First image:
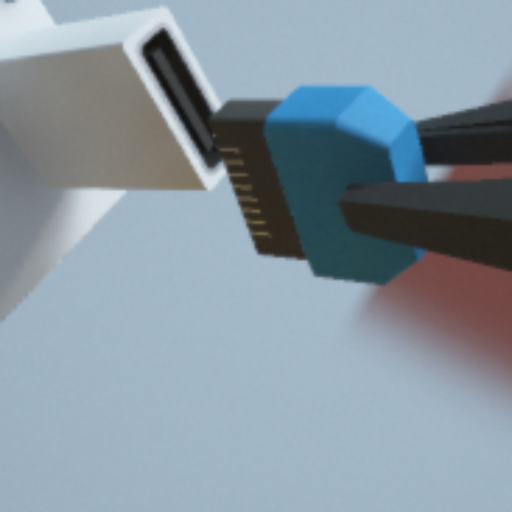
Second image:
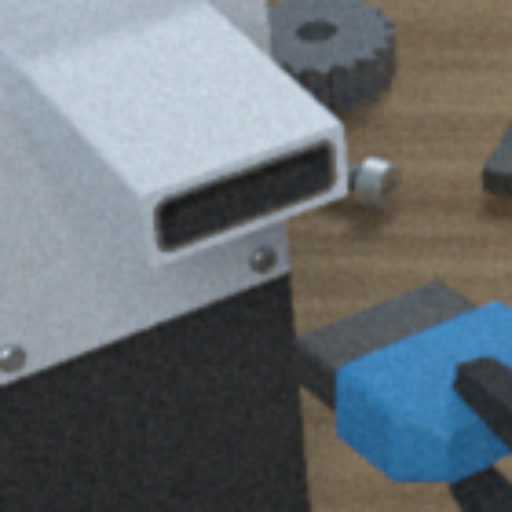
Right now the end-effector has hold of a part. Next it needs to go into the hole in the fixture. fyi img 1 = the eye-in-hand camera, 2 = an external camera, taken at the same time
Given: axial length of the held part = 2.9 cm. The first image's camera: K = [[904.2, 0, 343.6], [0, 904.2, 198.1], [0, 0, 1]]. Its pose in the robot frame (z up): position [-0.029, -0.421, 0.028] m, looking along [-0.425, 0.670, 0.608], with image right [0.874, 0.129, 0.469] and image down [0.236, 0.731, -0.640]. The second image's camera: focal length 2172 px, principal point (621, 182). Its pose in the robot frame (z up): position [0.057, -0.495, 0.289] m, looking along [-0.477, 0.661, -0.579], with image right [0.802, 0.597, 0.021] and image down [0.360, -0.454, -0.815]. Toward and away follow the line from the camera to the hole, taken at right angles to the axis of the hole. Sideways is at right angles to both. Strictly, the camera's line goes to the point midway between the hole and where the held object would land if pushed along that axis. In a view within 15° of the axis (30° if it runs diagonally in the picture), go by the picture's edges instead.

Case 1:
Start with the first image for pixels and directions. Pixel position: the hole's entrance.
(188, 101)

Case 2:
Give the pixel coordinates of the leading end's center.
(244, 179)

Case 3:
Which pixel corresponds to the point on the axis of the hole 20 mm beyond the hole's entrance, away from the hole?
(277, 94)

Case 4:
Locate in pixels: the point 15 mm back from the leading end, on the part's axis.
(328, 185)

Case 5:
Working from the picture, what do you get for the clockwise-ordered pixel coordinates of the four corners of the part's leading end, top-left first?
(205, 119), (231, 96), (279, 232), (257, 257)

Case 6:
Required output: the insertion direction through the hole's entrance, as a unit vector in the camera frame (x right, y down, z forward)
[-0.80, -0.01, 0.60]

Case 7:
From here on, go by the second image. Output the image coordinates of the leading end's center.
(366, 328)

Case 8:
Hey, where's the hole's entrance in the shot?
(247, 195)

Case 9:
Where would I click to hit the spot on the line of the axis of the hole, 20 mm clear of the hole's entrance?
(322, 270)

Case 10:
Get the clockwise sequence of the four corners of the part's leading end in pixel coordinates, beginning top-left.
(289, 339), (441, 277), (439, 318), (289, 381)

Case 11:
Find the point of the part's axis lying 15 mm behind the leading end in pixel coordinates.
(437, 380)

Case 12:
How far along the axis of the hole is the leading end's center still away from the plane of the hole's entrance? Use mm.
18.9 mm

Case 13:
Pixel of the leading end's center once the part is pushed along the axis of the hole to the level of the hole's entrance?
(296, 257)

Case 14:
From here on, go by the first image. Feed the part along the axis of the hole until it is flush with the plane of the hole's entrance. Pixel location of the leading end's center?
(160, 179)

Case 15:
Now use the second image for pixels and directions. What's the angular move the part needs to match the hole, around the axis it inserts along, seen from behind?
6 degrees counterclockwise

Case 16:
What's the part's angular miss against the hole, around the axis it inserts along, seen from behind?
6 degrees clockwise

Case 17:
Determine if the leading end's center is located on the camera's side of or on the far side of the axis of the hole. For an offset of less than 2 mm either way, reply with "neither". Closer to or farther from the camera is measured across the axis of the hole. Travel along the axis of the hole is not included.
far side

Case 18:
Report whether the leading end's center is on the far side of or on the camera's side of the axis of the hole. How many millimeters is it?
far side, 14.6 mm

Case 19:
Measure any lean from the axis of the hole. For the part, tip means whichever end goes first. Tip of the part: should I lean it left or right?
Right.

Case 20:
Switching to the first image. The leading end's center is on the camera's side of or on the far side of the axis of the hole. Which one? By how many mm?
camera's side, 7.1 mm
